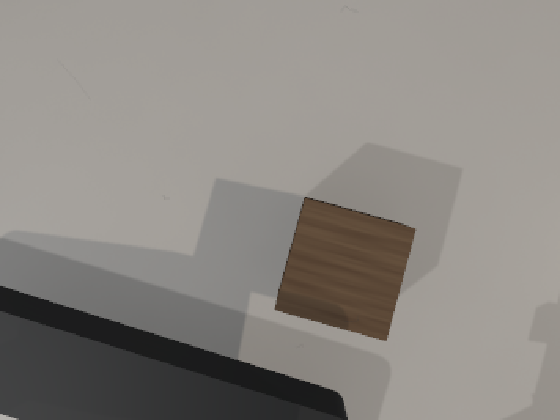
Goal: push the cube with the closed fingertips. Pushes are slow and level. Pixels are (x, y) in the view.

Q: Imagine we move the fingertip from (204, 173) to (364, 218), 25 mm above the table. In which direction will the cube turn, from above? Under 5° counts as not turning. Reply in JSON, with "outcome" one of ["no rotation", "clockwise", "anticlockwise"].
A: {"outcome": "clockwise"}
